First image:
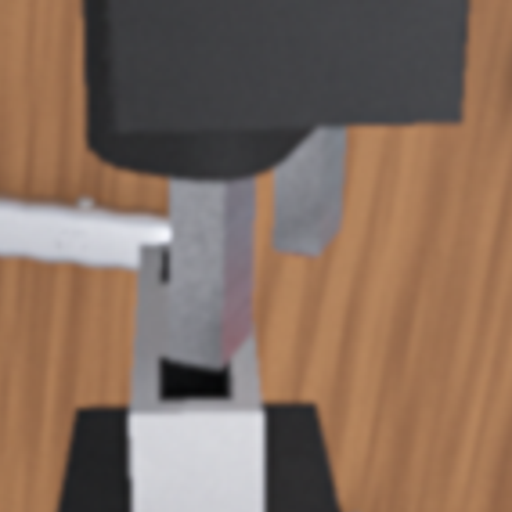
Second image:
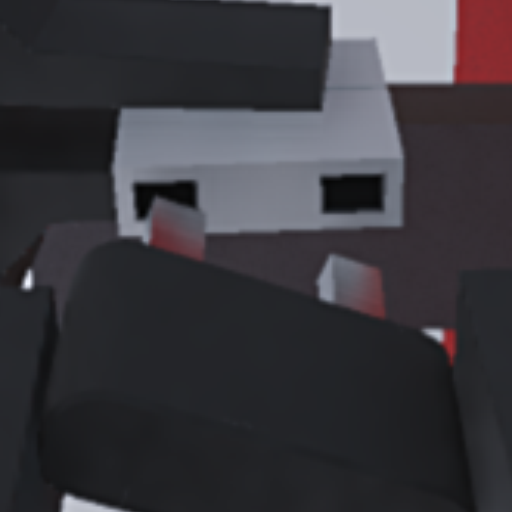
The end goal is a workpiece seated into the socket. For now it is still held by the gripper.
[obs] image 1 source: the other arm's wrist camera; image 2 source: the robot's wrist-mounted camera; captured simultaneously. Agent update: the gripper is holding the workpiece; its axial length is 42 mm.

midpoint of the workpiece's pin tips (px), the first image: (262, 294)
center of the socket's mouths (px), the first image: (193, 317)
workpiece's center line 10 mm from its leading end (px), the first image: (266, 175)
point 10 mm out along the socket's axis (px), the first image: (191, 198)
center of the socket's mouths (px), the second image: (259, 197)
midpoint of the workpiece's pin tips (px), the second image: (263, 244)
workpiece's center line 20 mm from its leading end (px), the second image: (261, 349)
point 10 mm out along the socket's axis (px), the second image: (261, 243)
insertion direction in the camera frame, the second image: [-0.03, -0.52, 0.85]
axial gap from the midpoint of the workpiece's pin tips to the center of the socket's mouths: 0.18 cm
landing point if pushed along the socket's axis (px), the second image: (263, 236)
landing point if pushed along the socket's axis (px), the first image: (262, 314)
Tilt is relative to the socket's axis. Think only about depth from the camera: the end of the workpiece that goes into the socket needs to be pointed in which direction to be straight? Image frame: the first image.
Toward the camera
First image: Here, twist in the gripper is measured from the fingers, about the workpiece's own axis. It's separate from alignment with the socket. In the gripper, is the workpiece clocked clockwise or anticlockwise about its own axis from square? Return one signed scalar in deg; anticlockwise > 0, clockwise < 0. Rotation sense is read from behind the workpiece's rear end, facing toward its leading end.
-23
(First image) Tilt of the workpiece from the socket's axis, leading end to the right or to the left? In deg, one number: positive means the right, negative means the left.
-2
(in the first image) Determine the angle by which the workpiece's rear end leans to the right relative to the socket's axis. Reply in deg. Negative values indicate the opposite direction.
2
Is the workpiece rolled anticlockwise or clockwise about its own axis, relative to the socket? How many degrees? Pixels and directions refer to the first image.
clockwise, 23 degrees
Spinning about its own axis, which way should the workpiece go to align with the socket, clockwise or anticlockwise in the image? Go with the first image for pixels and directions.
It should go anticlockwise.
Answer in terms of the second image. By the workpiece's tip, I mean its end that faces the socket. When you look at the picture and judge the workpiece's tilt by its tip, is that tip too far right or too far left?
The tip is too far right.
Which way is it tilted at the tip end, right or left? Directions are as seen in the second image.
right
